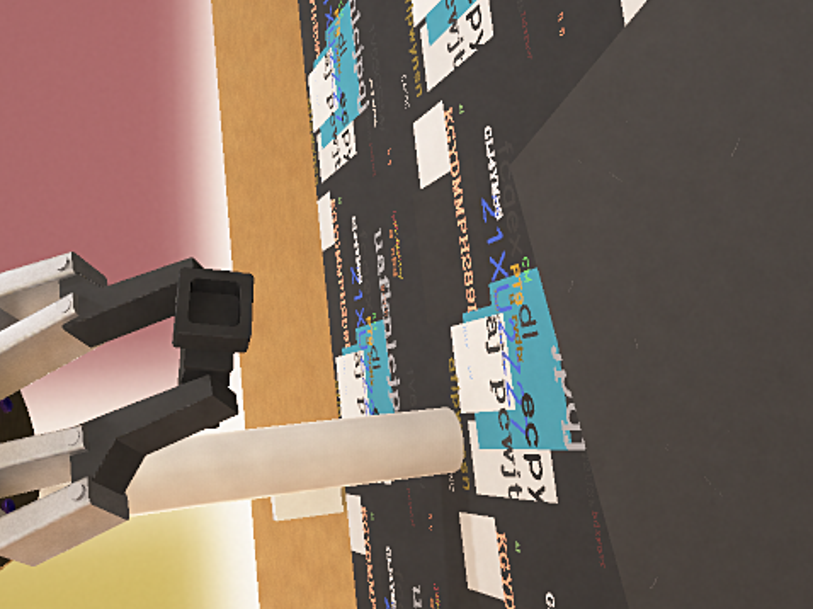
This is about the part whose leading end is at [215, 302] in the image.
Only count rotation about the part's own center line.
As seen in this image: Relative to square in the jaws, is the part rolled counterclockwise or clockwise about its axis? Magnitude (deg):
clockwise, 11 degrees
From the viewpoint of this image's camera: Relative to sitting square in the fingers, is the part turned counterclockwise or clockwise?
clockwise
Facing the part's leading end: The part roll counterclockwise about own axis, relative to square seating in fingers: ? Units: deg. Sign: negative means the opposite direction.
-11
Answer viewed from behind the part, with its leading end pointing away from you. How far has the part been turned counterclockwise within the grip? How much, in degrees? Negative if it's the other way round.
+11
